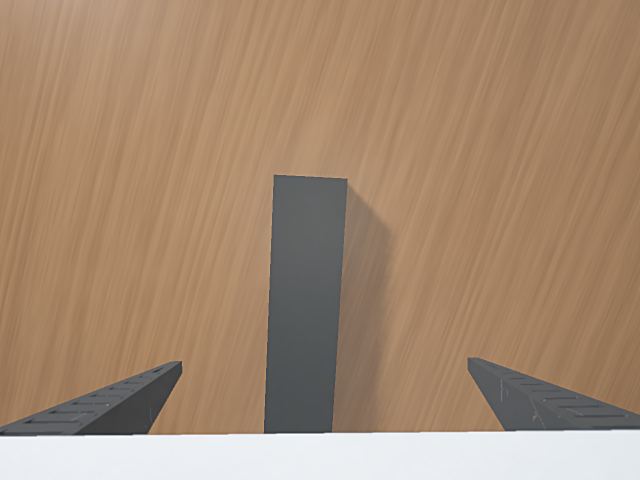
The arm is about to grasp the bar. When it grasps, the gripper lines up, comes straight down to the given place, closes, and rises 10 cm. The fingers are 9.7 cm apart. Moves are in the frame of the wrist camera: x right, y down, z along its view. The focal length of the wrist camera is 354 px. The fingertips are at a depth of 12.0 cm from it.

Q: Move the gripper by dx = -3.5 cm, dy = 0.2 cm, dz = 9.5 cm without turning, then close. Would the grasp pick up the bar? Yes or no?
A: Yes

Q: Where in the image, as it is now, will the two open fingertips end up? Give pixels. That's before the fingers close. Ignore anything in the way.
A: (185, 314) and (345, 312)

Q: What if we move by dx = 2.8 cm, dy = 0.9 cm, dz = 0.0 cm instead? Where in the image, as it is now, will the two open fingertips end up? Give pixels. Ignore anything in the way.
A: (264, 392) and (550, 389)

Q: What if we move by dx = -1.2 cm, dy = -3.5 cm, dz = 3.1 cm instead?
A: (183, 259) and (409, 255)
